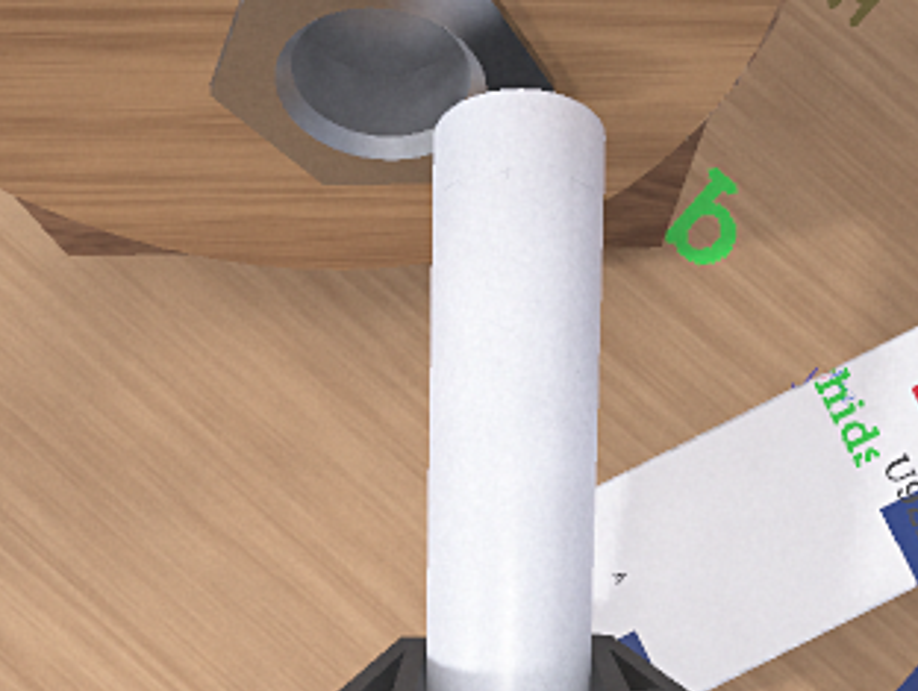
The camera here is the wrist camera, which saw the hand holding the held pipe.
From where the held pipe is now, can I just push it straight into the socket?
Not yet. Swing the held pipe's tail end 5° toward the viewer, pivoting on its tip. Move the held pipe 18 mm to the left and 3 mm toward the viewer. Then guide it straight in.

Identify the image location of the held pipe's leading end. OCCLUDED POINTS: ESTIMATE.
[519, 142]

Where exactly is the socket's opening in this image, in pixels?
[382, 92]

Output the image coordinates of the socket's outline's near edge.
[373, 22]

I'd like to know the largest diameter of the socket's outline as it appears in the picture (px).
181

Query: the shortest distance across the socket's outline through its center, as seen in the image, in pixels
127

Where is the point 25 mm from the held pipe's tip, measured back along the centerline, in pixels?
[515, 336]

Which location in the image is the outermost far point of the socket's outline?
[389, 150]

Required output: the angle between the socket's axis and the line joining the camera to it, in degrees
54

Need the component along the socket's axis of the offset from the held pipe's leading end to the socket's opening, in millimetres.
5

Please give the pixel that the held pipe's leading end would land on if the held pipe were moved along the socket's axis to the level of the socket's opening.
[518, 108]
